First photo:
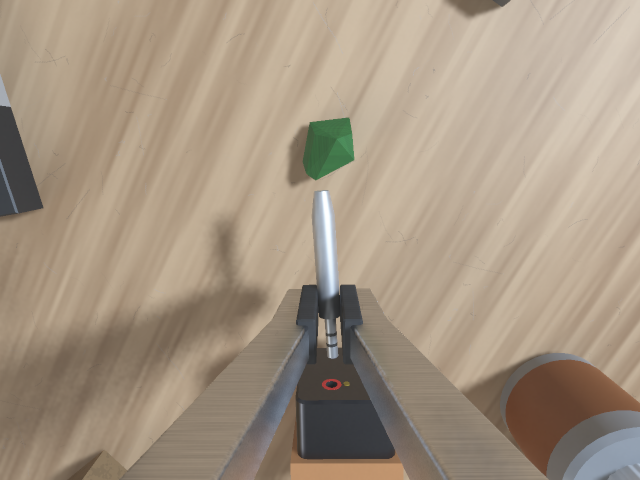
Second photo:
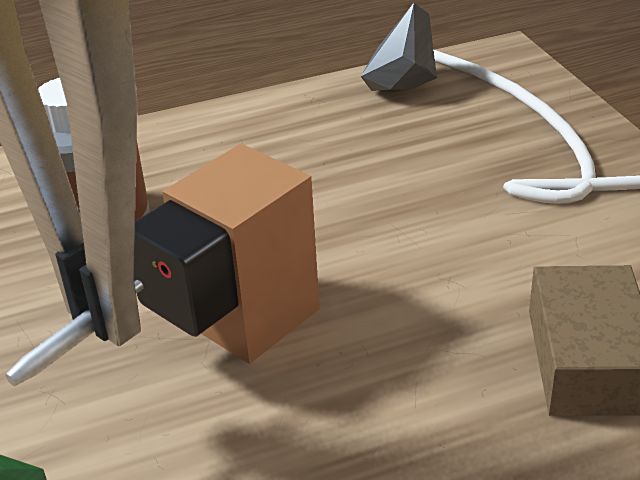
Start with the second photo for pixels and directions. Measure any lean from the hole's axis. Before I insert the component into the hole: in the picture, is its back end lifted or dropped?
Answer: Dropped
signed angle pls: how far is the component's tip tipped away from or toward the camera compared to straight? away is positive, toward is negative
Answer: +2°
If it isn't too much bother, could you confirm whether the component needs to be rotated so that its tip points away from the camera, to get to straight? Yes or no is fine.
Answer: No
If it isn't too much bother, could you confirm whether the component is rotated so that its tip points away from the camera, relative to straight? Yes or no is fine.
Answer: Yes
